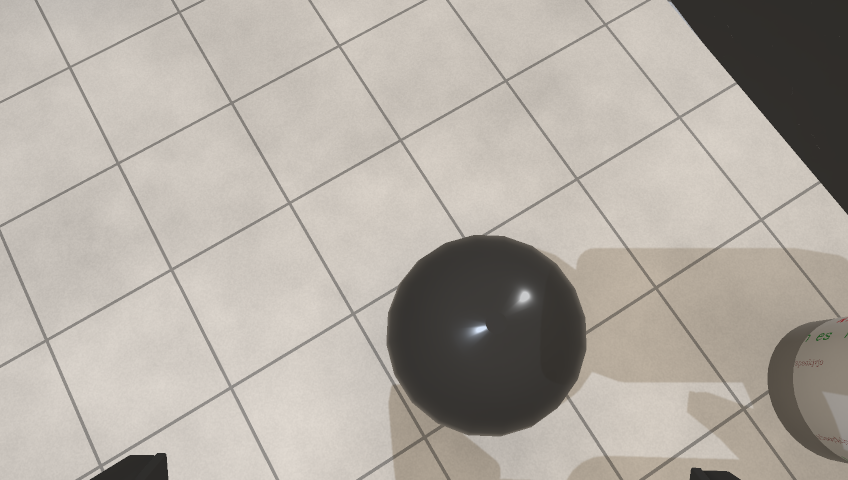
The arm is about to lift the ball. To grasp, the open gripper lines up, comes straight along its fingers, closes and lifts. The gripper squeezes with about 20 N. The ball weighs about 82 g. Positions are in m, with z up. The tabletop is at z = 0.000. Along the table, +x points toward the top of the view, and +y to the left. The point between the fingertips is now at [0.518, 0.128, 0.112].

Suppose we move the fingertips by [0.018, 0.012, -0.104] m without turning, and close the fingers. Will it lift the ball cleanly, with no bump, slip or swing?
No

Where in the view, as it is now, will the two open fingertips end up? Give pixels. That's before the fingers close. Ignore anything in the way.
[272, 370] and [516, 376]

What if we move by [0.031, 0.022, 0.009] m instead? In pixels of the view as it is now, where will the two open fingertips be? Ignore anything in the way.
[37, 284] and [560, 297]

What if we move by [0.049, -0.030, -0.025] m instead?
[365, 230] and [741, 238]

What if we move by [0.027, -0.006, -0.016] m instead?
[246, 323] and [666, 333]
